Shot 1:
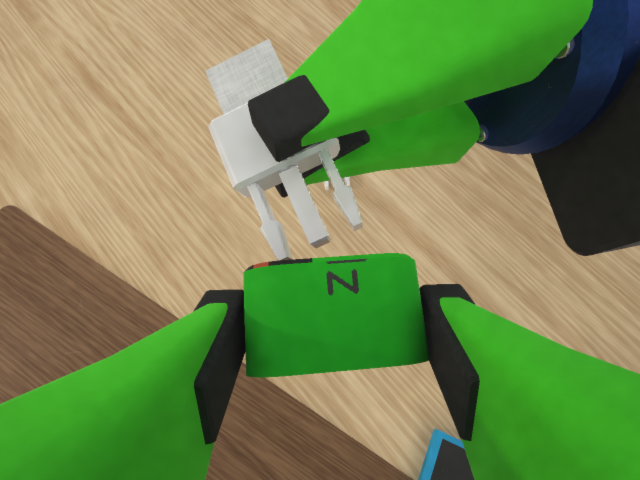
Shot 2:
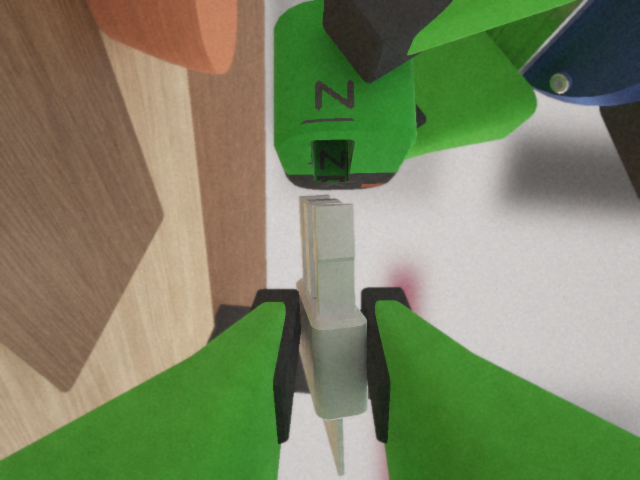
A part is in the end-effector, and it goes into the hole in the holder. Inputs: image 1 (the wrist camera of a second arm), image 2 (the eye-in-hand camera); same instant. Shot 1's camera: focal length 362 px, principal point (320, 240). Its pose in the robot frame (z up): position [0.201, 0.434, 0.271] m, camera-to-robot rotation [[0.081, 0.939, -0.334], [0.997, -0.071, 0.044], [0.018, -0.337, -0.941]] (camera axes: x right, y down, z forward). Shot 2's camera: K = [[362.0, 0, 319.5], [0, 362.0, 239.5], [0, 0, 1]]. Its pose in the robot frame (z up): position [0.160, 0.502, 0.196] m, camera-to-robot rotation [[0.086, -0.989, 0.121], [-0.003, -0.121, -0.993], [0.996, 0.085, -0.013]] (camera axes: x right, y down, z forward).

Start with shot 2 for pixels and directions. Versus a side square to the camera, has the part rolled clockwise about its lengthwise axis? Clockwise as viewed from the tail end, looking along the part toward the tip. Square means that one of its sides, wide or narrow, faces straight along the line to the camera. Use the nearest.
yes

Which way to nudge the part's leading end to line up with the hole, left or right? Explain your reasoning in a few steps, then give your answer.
Tip at (322, 199), hole at (331, 164)
Gap along the axis ≈ 5.8 mm
Pushed straight in, it lands at (321, 169)
Its miss has a component of 9.8 px left
Scale that way ≈ 5.52 px/mm
Offset = 9.8 / 5.52 = 1.8 mm
So: right

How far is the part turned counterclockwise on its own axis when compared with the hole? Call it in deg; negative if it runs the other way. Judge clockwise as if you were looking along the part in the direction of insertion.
-11

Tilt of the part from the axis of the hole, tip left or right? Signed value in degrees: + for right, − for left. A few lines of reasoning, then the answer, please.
Tip at (322, 199)
30 mm back along its center line: (328, 349)
If it were straight, that would be at (325, 369)
The difference has a component of 2.8 px right
At about 5.36 px/mm, that's 2.8 / 5.36 = 0.5 mm
Its tail end leans asin(0.5 / 30) = 1° that way, so its tip points left
So: -1

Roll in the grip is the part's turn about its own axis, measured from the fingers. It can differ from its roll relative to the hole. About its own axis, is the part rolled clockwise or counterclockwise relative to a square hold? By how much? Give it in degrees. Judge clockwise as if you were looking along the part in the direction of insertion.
clockwise, 12°

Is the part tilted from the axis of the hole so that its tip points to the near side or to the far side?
near side

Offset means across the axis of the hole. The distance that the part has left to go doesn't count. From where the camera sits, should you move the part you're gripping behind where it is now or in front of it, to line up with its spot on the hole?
In front
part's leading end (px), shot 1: (321, 243)
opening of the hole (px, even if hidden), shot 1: (335, 267)
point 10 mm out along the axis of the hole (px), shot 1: (331, 222)
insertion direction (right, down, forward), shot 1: [0.08, 0.97, -0.24]
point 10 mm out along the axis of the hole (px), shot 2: (332, 220)
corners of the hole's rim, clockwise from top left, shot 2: (308, 140), (355, 139), (347, 181), (314, 182)
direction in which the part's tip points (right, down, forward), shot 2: [-0.04, -0.98, -0.21]
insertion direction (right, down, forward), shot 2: [-0.02, -0.99, 0.12]
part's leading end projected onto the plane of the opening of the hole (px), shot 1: (323, 269)
